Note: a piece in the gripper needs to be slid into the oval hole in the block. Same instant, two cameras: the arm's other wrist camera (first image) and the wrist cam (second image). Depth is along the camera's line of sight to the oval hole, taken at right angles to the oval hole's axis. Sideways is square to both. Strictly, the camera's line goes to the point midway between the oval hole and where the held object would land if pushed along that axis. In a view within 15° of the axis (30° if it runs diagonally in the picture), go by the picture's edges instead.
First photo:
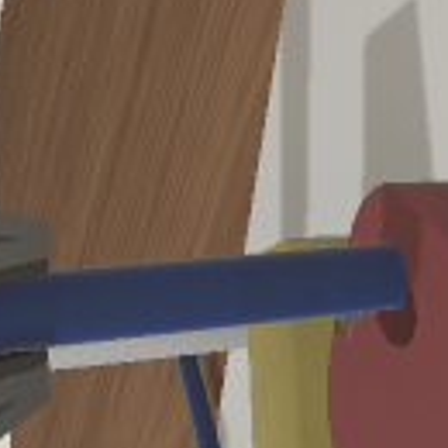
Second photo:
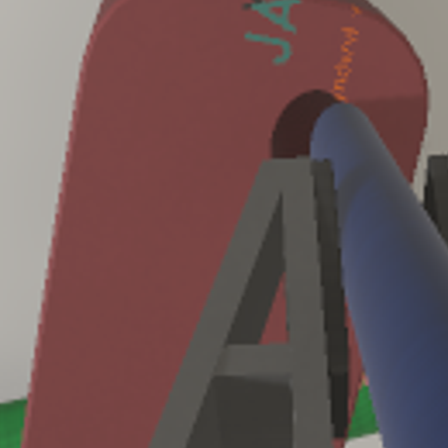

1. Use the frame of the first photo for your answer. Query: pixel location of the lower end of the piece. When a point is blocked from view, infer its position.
(392, 275)

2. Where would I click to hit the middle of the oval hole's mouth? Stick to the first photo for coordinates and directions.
(393, 304)

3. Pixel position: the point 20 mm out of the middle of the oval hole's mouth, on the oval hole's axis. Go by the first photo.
(153, 321)

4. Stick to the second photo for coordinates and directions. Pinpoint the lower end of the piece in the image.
(343, 150)

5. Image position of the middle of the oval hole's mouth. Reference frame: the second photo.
(310, 143)

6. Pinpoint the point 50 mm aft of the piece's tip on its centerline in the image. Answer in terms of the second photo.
(424, 346)

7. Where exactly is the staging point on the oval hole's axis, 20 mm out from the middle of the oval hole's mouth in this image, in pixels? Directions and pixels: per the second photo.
(344, 221)

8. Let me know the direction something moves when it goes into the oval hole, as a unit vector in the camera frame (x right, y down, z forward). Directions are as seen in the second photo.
[-0.08, -0.32, 0.94]

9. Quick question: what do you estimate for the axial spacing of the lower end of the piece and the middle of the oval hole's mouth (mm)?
0.6 mm

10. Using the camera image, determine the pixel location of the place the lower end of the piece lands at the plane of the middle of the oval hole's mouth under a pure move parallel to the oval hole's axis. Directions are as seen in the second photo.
(342, 148)

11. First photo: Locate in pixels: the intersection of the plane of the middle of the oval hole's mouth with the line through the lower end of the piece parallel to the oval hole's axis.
(398, 274)

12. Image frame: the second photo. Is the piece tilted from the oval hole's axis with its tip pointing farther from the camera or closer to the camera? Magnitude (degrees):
Farther, 7°

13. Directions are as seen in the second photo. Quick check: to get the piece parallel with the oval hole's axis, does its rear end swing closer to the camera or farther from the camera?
Farther

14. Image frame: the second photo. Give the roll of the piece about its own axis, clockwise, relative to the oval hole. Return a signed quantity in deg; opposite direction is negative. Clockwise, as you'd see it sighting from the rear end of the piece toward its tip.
-14

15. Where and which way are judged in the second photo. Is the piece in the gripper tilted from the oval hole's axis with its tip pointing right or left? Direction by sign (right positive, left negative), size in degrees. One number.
+1

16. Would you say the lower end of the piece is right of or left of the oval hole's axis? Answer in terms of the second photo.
Right

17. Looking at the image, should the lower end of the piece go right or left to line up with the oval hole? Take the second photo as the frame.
Left

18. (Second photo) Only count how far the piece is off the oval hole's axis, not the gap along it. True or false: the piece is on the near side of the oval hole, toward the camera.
False

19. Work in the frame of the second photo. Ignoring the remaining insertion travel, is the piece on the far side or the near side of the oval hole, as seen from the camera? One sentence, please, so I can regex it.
It is on the far side.
